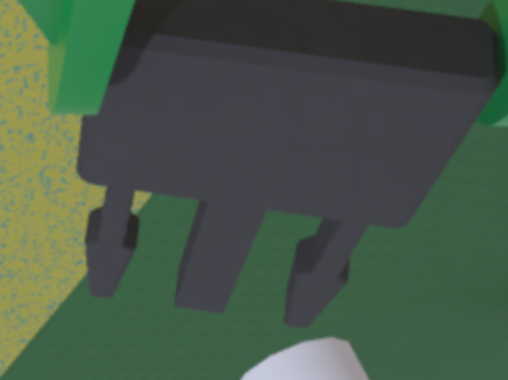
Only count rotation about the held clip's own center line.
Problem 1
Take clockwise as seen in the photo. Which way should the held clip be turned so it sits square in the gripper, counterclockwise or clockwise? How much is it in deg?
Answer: 10.4° counterclockwise

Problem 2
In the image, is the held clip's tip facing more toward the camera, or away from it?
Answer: Away

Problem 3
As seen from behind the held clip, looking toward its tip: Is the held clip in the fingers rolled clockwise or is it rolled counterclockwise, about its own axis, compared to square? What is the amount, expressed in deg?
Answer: 10.4° clockwise
